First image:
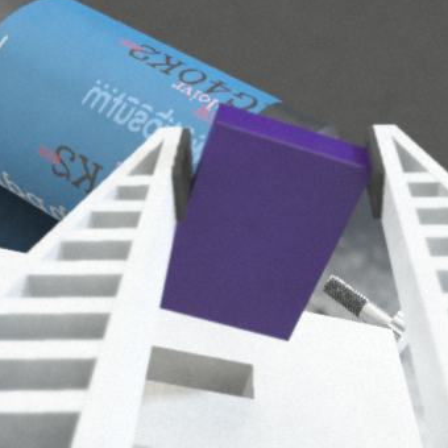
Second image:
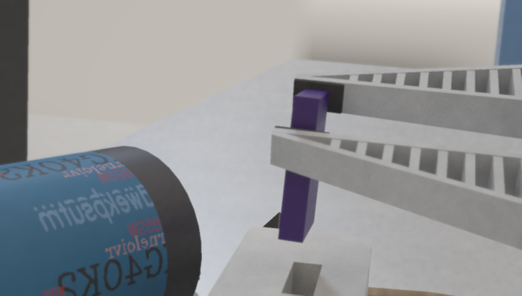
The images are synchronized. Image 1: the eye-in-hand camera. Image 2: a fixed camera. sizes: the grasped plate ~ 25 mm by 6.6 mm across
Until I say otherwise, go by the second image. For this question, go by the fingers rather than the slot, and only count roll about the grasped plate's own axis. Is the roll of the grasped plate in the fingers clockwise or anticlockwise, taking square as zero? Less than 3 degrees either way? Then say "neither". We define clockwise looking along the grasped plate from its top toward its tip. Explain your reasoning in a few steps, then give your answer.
Across its tip, its midline runs from [284, 229] to [308, 232]
Square in the fingers, that would run from [284, 229] to [308, 232]
So it's rolled about 0°
Final answer: neither
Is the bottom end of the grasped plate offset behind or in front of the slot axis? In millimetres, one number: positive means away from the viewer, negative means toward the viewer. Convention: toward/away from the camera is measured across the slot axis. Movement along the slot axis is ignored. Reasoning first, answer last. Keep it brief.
The second image: tip at [296, 230], slot at [302, 278]
The first image: tip at [221, 311], slot at [182, 368]
Let g be the gap along the axis, d the offset away from the second image's camera, and s the offset to the right in the second image
s ≈ -2.6 mm
In the second image it looks 12.7 mm out along the axis: 0.94 g + 0.33 d = 12.7
In the first image it looks 3.6 mm across the axis (right is positive): 0.97 d + 0.24 s = 3.6
Solving: g = 12.0 mm, d = 4.4 mm
Final answer: +4.4
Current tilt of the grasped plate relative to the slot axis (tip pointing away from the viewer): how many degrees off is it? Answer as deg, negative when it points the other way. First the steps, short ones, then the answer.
If it were straight, the grasped plate would be seen about 74° from end-on
It's seen about 76° from end-on
Its top leans 76 - 74 = 2° away from the viewer, so its tip points toward the viewer
Final answer: -2
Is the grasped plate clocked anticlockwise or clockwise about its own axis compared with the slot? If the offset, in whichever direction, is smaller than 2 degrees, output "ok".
ok
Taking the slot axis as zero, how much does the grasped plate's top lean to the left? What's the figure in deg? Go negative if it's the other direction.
-2
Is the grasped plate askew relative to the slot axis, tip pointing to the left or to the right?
Left
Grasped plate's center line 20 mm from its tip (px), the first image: [258, 225]
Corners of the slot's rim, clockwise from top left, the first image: [112, 337], [253, 364], [254, 399], [104, 372]
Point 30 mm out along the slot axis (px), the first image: [225, 235]
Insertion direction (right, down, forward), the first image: [-0.29, 0.86, 0.42]
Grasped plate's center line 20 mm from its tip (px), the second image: [304, 159]
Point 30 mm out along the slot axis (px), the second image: [310, 170]
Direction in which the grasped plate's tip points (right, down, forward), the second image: [-0.11, 0.98, 0.15]
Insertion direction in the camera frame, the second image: [-0.06, 0.98, 0.20]
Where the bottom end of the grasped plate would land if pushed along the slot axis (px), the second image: [293, 272]
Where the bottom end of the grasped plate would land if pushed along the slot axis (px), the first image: [205, 359]
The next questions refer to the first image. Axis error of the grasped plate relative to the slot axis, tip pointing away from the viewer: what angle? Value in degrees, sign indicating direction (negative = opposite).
+2
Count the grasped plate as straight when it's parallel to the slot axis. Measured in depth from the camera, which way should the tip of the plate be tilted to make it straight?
Toward the camera
